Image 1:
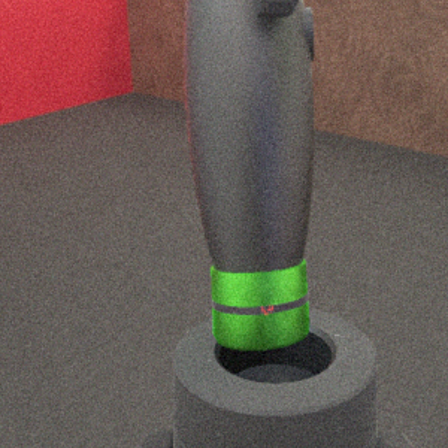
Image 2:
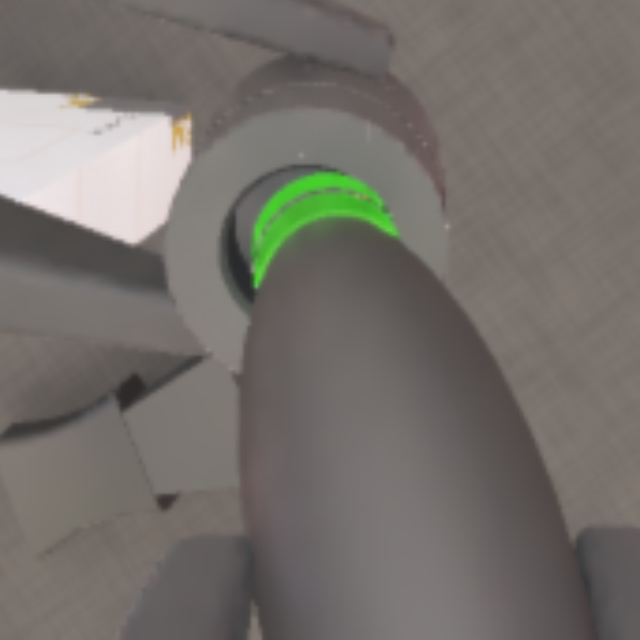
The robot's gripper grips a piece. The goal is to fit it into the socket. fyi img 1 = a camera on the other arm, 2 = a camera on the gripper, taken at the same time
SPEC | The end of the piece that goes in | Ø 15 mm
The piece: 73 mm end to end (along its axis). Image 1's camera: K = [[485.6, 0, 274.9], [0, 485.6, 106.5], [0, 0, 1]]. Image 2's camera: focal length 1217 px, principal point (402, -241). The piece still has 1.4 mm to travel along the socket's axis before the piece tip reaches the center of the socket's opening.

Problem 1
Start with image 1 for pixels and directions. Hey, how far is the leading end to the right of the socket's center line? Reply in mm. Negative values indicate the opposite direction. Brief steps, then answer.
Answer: Leading end at (262, 333), socket at (275, 347)
Gap along the axis ≈ 1.4 mm
Pushed straight in, it lands at (262, 342)
Its miss has a component of 13.3 px to the left
Scale that way ≈ 6.5 px/mm
Offset = 13.3 / 6.5 = 2.0 mm
=> -2.0

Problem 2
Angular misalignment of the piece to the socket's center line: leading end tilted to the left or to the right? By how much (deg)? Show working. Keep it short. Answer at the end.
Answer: Leading end at (262, 333)
50 mm back along its center line: (246, 23)
If it were straight, that would be at (261, 10)
The difference has a component of 17.4 px to the left
At about 6.21 px/mm, that's 17.4 / 6.21 = 2.8 mm
Its tail end leans asin(2.8 / 50) = 3° that way, so its leading end points to the right
=> 3 deg right

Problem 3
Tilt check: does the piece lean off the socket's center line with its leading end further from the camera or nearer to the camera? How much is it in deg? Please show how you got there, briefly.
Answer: If it were straight, the piece would be seen about 63° from end-on
It's seen about 73° from end-on
Its tail end leans 73 - 63 = 10° further from the camera, so its leading end points nearer to the camera
=> 10 deg nearer
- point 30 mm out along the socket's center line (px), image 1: (275, 151)
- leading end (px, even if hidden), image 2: (322, 242)
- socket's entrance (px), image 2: (306, 251)
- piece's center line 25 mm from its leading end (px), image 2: (356, 363)
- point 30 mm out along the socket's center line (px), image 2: (278, 408)
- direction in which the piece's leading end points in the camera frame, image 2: [-0.18, -0.02, 0.98]
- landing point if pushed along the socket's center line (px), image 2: (323, 236)
